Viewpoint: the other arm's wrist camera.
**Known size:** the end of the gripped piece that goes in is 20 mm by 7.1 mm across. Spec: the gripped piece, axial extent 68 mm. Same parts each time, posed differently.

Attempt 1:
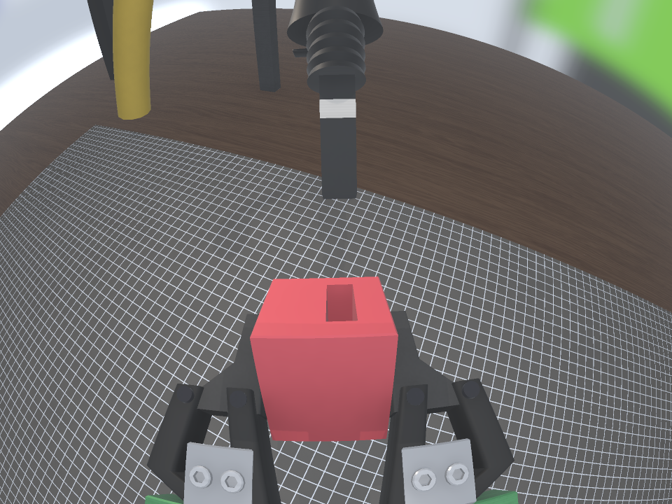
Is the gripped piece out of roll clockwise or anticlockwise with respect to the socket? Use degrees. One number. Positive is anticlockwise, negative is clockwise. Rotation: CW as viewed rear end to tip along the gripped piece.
0.0
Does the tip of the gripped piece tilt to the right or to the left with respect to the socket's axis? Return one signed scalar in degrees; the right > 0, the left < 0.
0.0
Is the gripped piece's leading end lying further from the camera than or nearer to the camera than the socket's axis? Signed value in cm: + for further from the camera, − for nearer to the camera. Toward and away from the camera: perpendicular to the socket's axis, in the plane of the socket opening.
0.00
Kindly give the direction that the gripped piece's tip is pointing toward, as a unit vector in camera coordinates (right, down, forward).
[0.02, 0.94, 0.33]

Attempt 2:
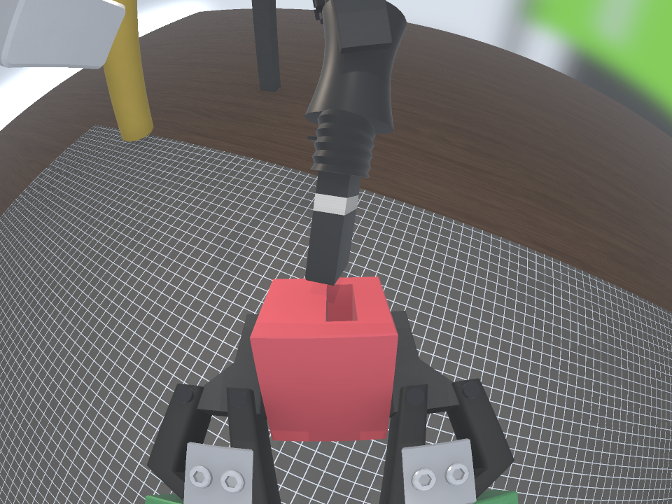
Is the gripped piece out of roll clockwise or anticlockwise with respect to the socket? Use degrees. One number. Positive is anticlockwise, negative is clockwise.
-12.6
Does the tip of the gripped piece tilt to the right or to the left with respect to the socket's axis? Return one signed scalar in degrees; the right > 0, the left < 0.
-9.2
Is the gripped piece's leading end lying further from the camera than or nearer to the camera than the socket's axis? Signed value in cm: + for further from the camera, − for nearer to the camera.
+0.24
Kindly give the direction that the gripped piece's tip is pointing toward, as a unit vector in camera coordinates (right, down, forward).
[-0.14, 0.96, 0.24]

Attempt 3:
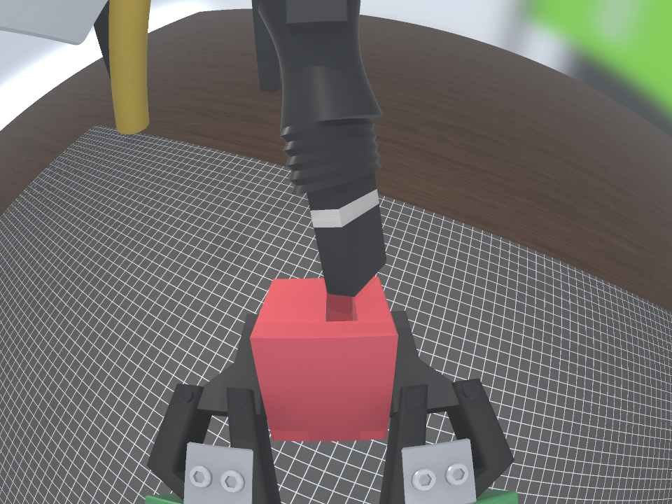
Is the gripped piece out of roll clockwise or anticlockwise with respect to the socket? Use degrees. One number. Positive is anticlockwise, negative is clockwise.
-31.0
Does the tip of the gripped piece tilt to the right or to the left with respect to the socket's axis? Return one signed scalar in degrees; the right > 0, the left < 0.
+8.7
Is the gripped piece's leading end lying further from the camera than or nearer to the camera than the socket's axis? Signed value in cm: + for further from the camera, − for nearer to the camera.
-0.07
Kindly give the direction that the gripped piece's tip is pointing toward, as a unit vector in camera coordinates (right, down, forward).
[0.17, 0.93, 0.33]

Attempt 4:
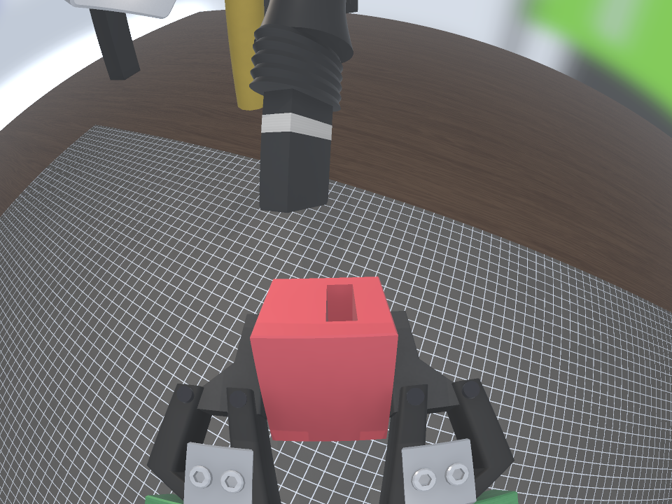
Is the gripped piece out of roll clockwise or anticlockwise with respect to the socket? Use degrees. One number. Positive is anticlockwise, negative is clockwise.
-24.1
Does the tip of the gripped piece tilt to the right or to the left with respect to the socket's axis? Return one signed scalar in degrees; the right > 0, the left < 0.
-4.5
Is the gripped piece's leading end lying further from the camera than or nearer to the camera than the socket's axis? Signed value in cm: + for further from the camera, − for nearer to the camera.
-0.04
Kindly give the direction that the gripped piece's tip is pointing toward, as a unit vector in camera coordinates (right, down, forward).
[-0.05, 0.96, 0.26]
